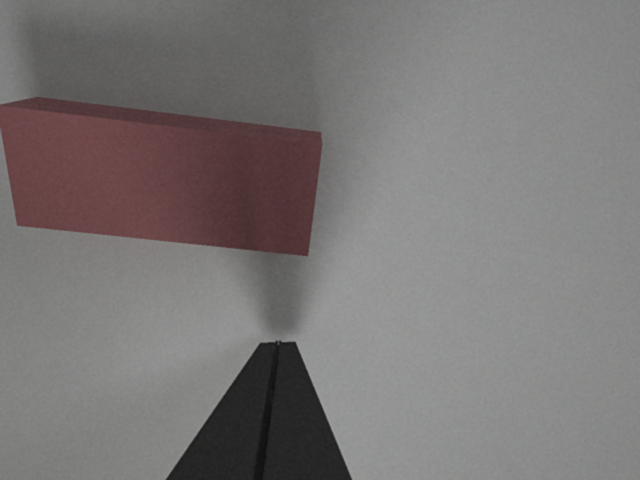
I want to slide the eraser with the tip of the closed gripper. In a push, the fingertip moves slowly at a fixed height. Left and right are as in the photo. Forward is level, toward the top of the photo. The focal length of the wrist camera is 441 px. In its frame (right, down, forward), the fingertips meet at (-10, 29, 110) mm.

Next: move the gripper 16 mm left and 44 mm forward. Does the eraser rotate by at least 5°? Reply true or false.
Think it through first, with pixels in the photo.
The push goes from (279, 356) to (193, 186).
In the photo, it goes mostly up.
The center of mass is at (174, 177).
The push's line passes right of the center of mass.
Pushing up, right of the center of mass, turns it counterclockwise.
Answer: true

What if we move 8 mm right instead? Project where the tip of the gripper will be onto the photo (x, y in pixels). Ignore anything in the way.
(312, 355)

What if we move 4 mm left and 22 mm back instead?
(268, 423)
